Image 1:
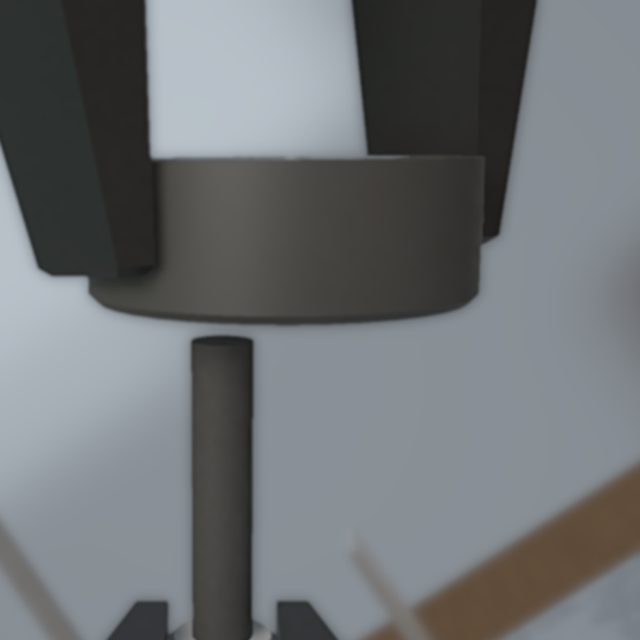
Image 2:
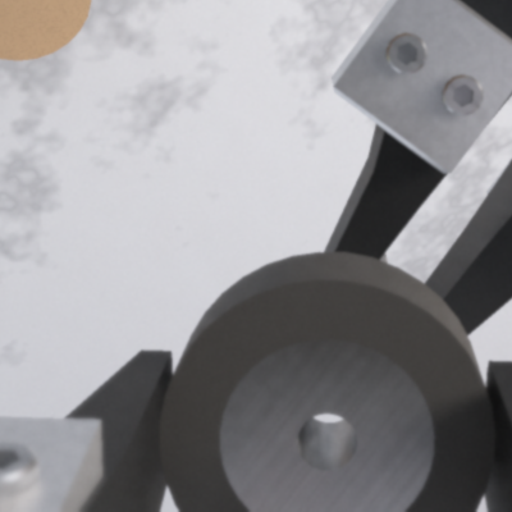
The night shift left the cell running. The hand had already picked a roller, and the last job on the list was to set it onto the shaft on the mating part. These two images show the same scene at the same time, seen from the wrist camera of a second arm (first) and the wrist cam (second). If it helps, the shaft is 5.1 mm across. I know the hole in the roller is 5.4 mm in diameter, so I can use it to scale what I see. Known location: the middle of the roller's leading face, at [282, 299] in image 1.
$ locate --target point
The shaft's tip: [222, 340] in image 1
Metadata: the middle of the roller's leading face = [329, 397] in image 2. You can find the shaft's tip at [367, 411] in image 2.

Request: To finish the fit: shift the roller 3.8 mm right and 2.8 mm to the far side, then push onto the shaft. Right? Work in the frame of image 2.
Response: Yes. It's already straight, so go ahead.
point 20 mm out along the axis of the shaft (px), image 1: [222, 79]
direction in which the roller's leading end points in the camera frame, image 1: [0.01, 0.98, 0.20]
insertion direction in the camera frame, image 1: [0.00, 0.98, 0.22]
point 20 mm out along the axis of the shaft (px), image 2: [372, 496]
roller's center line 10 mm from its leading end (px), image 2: [327, 438]
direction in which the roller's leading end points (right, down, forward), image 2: [0.01, -0.17, 0.99]
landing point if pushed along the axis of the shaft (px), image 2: [329, 385]
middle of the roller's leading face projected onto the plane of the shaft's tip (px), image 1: [281, 339]
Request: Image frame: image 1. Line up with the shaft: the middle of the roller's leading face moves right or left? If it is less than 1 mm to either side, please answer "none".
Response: left
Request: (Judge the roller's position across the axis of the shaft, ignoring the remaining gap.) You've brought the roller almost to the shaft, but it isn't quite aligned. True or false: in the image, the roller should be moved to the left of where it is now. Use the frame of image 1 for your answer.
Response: True
